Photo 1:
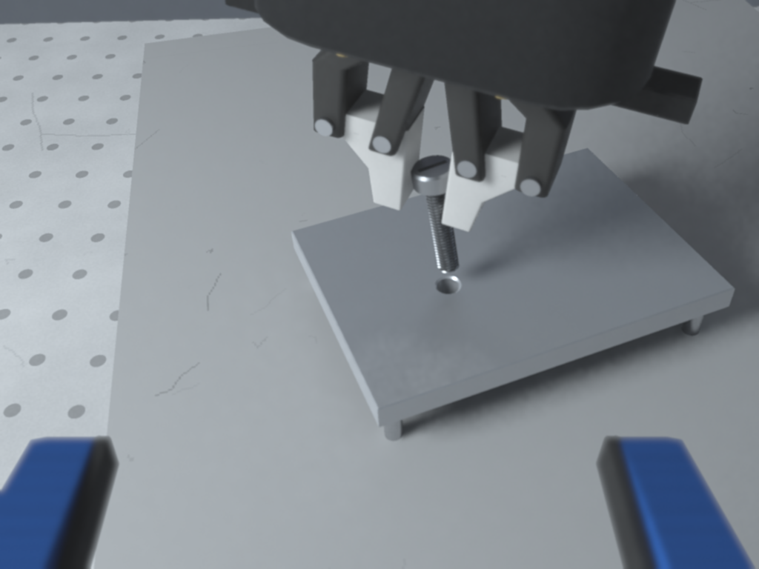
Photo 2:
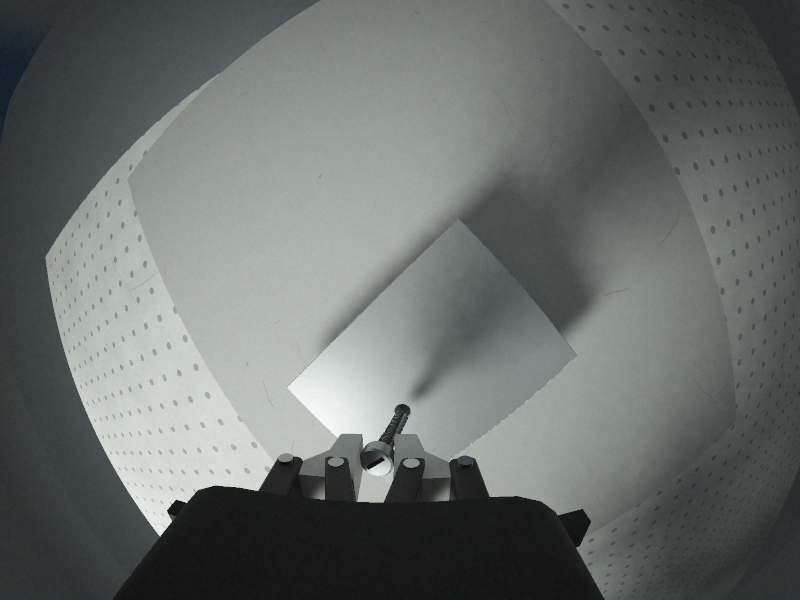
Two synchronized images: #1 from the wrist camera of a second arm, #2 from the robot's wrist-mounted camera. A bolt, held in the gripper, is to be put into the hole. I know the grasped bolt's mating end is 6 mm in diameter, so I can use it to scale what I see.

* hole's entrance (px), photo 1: (448, 284)
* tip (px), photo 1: (448, 266)
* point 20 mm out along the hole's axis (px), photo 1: (448, 230)
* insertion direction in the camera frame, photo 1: [0.06, 0.72, 0.69]
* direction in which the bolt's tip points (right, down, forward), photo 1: [0.18, 0.74, 0.64]
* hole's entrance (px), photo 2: (402, 411)
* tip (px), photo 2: (400, 416)
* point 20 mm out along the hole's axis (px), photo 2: (396, 435)
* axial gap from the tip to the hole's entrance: 6.3 mm
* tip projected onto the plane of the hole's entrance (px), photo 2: (402, 409)
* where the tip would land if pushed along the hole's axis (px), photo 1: (448, 283)
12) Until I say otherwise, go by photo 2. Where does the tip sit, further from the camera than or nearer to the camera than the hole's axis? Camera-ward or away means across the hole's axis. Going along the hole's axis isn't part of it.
nearer
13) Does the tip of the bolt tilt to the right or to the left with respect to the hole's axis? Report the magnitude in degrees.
right, 7°
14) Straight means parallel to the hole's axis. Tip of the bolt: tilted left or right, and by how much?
Right by 7°
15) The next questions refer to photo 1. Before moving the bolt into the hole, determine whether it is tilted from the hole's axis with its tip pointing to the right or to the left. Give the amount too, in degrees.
right, 7°
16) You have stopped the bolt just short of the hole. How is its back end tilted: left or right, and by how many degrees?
Left, 7°
